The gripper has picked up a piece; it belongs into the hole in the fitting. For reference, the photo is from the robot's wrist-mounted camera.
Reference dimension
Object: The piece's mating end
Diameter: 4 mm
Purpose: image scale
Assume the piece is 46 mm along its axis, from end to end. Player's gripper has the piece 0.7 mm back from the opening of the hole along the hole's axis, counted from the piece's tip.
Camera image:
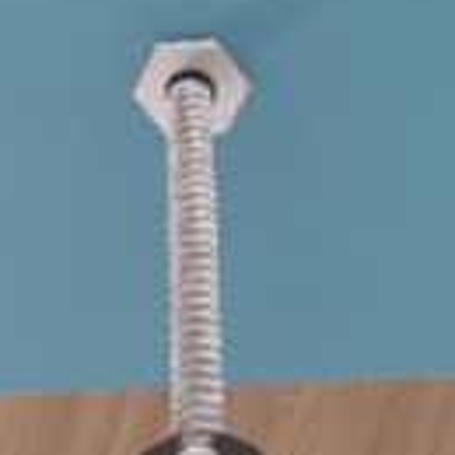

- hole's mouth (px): (190, 91)
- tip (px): (189, 93)
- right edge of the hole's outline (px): (217, 95)
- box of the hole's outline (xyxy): [164, 68, 217, 115]
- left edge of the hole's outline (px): (164, 88)
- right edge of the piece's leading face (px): (210, 93)
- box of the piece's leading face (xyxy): [168, 79, 210, 106]
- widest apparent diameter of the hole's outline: 54 px
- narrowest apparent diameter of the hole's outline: 46 px
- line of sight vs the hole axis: 33°
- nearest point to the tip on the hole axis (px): (190, 96)
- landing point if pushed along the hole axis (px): (190, 88)
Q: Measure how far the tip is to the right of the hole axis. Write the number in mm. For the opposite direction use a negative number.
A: -0.1
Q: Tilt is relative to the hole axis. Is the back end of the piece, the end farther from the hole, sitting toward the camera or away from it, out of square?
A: Away from it
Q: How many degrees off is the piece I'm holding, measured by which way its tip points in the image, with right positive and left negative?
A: -6°
